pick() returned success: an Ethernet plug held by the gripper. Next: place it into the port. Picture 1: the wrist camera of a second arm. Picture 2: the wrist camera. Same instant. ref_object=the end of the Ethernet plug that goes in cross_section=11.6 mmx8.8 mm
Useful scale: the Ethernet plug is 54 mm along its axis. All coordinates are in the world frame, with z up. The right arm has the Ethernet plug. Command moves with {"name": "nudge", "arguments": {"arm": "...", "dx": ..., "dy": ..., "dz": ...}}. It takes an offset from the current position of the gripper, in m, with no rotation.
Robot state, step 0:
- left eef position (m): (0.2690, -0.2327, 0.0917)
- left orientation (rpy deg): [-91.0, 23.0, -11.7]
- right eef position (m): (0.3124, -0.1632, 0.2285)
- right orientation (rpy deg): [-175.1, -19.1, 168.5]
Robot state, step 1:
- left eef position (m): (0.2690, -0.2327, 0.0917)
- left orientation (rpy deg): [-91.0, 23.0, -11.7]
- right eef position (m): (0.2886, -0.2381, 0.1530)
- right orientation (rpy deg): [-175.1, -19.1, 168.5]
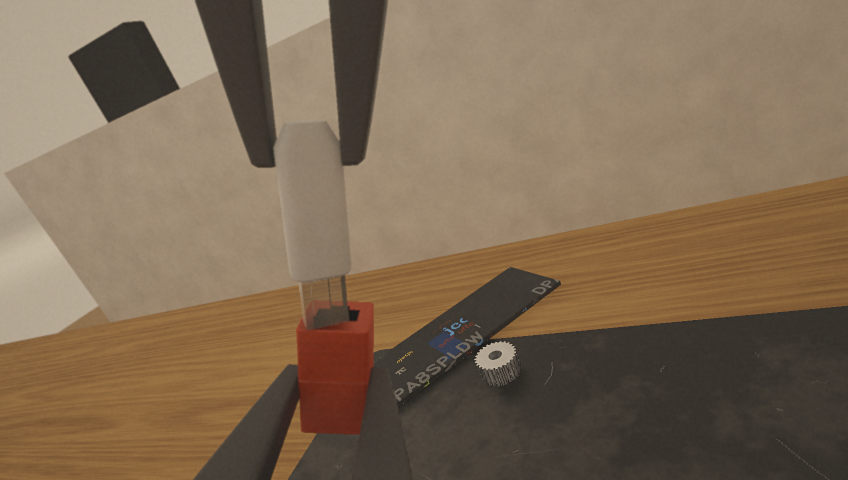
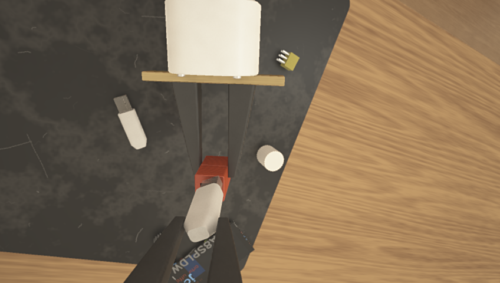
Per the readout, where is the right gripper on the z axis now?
0.1530
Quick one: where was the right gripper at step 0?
(0.3124, -0.1632, 0.2285)
